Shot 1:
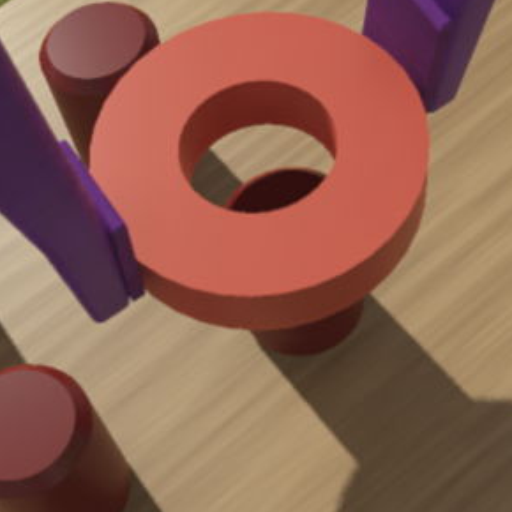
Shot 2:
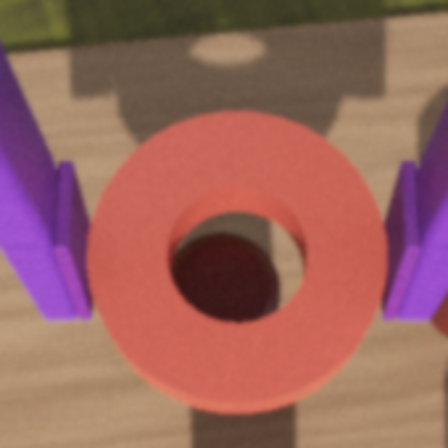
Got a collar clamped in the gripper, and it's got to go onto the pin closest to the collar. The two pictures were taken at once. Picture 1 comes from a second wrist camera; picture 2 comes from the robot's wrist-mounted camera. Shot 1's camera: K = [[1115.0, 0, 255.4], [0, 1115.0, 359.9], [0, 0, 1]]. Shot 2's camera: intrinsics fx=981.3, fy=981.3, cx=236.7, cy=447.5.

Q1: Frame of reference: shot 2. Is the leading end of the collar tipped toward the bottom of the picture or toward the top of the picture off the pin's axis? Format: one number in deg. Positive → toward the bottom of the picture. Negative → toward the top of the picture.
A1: 3.1
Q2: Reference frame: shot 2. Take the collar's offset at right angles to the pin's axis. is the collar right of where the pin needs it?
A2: yes
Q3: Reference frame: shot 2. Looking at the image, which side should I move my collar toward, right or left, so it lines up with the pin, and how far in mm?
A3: Left, 2.8 mm
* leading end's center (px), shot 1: (264, 186)
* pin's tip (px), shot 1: (286, 215)
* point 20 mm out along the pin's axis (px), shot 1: (271, 130)
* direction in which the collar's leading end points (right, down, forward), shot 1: [0.10, 0.42, 0.90]
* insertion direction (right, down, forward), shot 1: [0.13, 0.45, 0.88]
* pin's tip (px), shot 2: (221, 288)
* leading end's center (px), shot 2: (237, 274)
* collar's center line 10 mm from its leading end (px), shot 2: (237, 254)
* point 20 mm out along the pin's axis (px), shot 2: (219, 258)
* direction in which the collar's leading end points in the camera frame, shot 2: [0.00, 0.12, 0.99]
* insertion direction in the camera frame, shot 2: [0.00, 0.07, 1.00]
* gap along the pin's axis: 0.0098 m
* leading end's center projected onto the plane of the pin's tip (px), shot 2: (237, 287)
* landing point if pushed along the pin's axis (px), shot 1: (272, 225)
